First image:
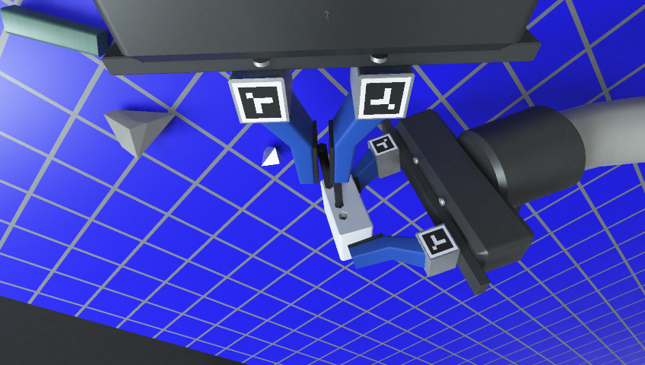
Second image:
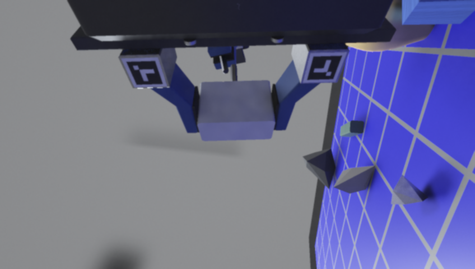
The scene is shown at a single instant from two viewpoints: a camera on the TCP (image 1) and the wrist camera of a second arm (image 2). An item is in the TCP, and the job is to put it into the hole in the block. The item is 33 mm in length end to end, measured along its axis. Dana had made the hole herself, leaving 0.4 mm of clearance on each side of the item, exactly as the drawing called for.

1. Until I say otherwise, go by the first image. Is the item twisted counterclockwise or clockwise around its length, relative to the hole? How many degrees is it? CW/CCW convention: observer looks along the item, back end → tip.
Hard to tell from this view: somewhere between 29 degrees clockwise and 5 degrees counterclockwise. A closer look or another angle would help.
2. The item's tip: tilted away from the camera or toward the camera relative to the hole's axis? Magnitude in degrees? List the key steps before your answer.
If it were straight, the item would be seen about 39° from end-on
It's seen about 30° from end-on
Its back end leans 39 - 30 = 9° toward the camera, so its tip points away from the camera
Answer: away, 9 degrees
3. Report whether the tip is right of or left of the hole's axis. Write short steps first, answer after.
Tip at (329, 185), hole at (343, 215)
Gap along the axis ≈ 27.5 mm
Pushed straight in, it lands at (332, 215)
Its miss has a component of 10.5 px left
Scale that way ≈ 1.74 px/mm
Offset = 10.5 / 1.74 = 6.0 mm
Answer: left
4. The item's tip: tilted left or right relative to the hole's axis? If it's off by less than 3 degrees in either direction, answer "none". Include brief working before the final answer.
Tip at (329, 185)
30 mm back along its center line: (322, 150)
If it were straight, that would be at (324, 142)
The difference has a component of 2.4 px left
At about 2.32 px/mm, that's 2.4 / 2.32 = 1.0 mm
Its back end leans asin(1.0 / 30) = 2° that way, so its tip points right
Answer: none
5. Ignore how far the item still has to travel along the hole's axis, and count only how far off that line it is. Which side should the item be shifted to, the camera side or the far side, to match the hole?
The camera side, 1.1 mm.
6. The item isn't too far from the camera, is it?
Yes, it is.
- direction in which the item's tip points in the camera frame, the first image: [0.12, 0.50, 0.86]
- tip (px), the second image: (225, 71)
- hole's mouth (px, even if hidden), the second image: (222, 95)
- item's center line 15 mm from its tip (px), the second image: (223, 59)
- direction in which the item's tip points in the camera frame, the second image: [0.17, 0.82, -0.55]
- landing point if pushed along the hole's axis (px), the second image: (225, 100)
